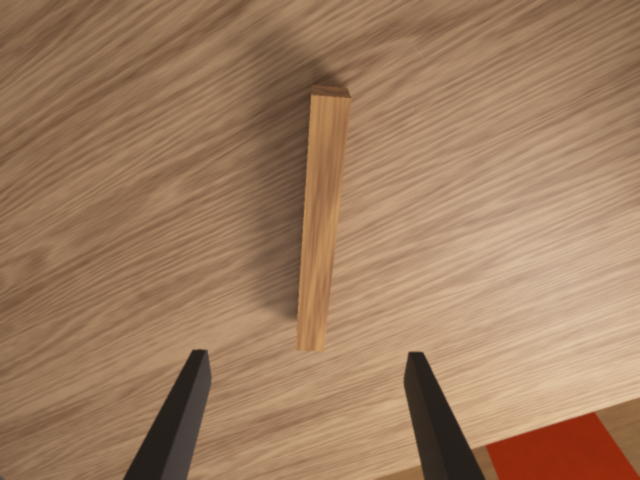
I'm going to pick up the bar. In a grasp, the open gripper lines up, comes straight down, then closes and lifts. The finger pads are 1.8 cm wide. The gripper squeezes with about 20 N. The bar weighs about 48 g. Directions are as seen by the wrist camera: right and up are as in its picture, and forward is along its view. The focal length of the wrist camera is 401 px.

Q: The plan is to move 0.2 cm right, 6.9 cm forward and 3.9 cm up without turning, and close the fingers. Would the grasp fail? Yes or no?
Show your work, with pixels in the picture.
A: Open fingertips: [248, 249] and [381, 251]
Their height above the table: 3.5 cm
Way in: clear.
Between the pads: nothing. They close 0.8 cm short of it.
Answer: Yes
